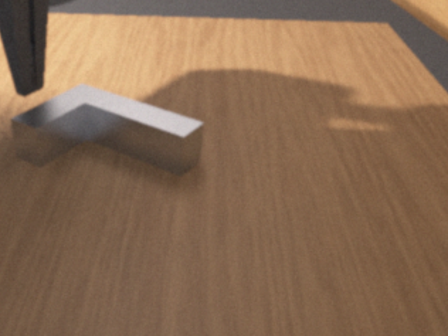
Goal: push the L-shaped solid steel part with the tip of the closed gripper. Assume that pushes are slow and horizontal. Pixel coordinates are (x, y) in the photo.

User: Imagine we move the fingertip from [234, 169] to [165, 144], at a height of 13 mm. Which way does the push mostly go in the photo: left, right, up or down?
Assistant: left

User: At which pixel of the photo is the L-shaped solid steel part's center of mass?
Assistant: [104, 127]

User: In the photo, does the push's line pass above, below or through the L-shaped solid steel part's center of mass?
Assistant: Through it

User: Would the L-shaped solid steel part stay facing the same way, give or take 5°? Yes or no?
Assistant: Yes
